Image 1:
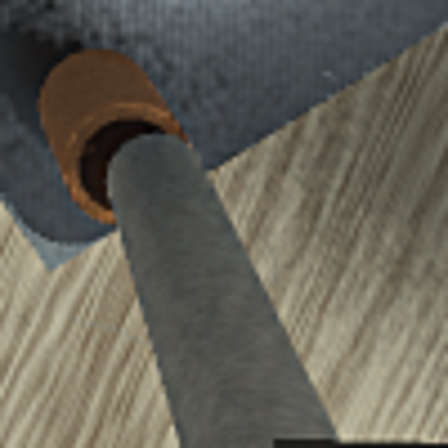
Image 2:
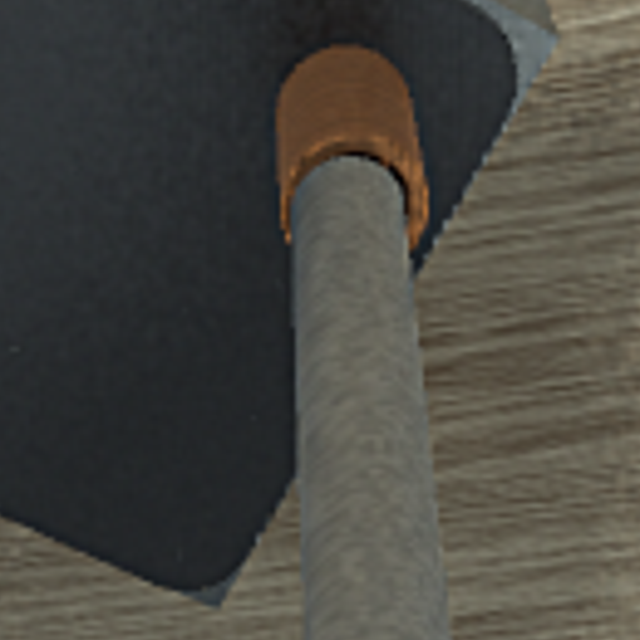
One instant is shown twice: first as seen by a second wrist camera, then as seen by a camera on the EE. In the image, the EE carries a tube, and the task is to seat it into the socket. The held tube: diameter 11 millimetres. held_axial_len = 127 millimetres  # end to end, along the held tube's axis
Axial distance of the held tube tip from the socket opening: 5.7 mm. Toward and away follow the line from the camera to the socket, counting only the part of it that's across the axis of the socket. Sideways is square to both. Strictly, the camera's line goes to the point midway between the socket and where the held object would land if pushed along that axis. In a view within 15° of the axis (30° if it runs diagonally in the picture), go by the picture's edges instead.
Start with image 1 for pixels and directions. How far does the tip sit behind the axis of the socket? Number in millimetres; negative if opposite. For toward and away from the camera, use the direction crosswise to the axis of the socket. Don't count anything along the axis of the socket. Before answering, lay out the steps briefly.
Image 1: tip at (156, 181), socket at (128, 166)
Image 2: tip at (347, 211), socket at (354, 209)
Let g be the gap along the axis, d the offset away from image 1's camera, and s the offset to the right in image 1
s ≈ 1.9 mm
In image 1 it looks 2.9 mm out along the axis: 0.32 g + 0.95 d - 0.01 s = 2.9
In image 2 it looks 0.1 mm out along the axis: 0.36 g - 0.7 d - 0.62 s = 0.1
Solving: g = 5.8 mm, d = 1.1 mm
Answer: 1.1

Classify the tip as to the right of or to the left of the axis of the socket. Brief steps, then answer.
Tip at (156, 181), socket at (128, 166)
Gap along the axis ≈ 5.7 mm
Pushed straight in, it lands at (147, 166)
Its miss has a component of 17.2 px to the right
Scale that way ≈ 8.87 px/mm
Offset = 17.2 / 8.87 = 1.9 mm
Answer: right

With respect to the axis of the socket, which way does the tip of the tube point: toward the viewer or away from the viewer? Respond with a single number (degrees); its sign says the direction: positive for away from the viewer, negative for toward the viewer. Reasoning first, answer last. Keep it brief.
If it were straight, the tube would be seen about 20° from end-on
It's seen about 16° from end-on
Its back end leans 20 - 16 = 4° toward the viewer, so its tip points away from the viewer
Answer: 4

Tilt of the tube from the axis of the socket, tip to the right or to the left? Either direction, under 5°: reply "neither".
neither
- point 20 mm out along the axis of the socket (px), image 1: (156, 221)
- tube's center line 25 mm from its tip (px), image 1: (180, 244)
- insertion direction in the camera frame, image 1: [0.02, -0.27, 0.96]
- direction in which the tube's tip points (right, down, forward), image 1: [0.08, -0.23, 0.97]
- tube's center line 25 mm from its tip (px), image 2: (356, 339)
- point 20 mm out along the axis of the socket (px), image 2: (364, 290)
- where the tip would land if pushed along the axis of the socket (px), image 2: (344, 189)
